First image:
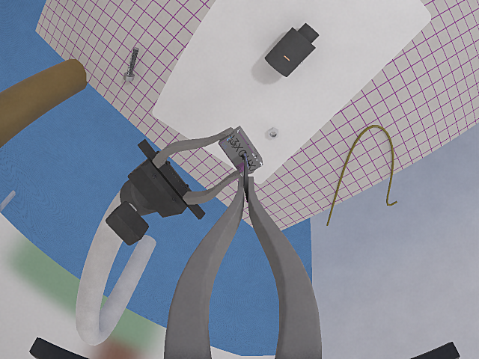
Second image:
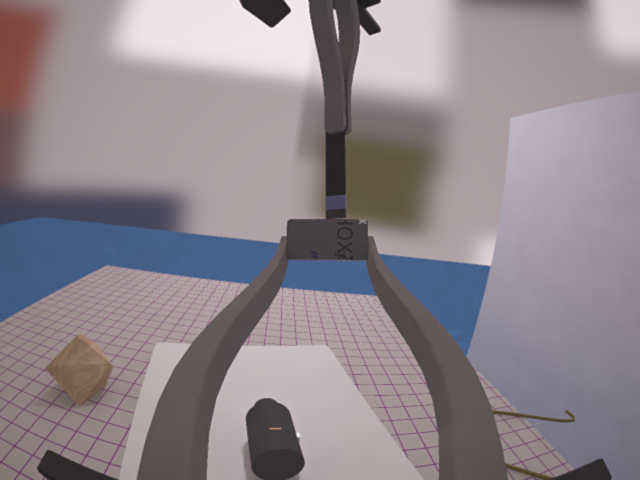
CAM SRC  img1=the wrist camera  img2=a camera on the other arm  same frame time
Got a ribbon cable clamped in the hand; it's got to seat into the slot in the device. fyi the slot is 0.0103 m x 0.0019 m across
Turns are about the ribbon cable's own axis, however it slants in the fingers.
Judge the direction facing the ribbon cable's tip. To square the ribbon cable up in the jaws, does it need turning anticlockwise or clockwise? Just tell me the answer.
anticlockwise

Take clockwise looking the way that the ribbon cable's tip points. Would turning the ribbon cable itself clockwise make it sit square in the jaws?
yes

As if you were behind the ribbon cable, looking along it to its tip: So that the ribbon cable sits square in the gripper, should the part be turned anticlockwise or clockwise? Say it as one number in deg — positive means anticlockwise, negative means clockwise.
-11
